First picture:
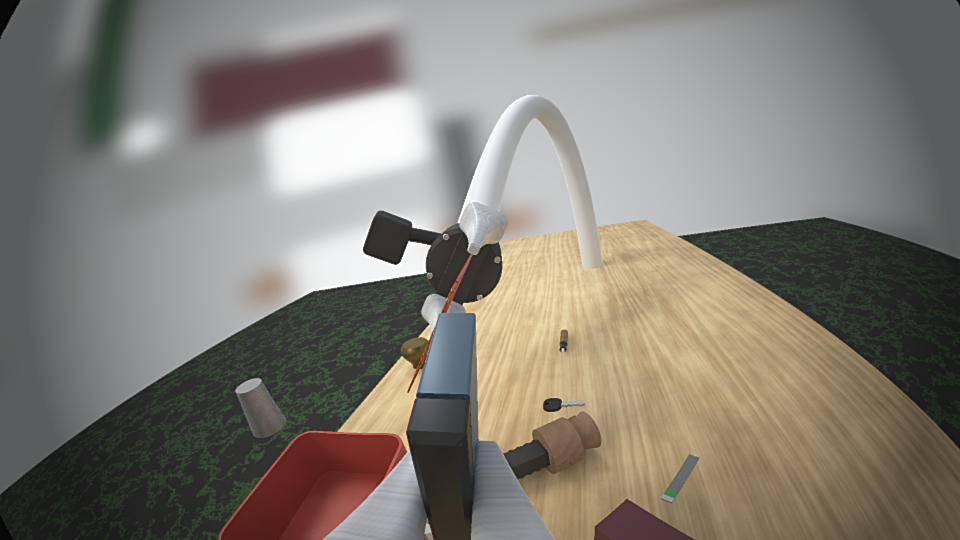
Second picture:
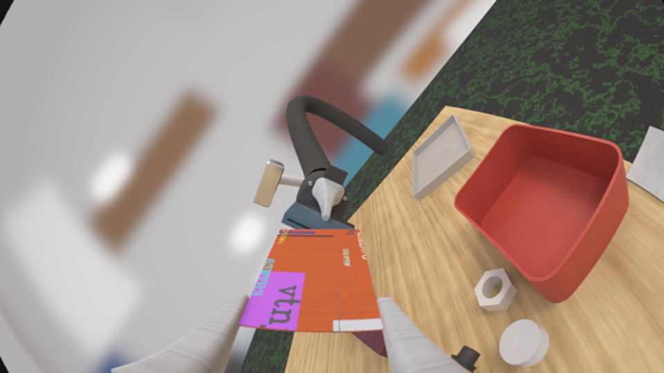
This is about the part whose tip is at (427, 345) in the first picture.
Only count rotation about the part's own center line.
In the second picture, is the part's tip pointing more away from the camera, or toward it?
away
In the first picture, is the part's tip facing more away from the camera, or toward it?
toward
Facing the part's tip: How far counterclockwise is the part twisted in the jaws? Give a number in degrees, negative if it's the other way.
-0.1
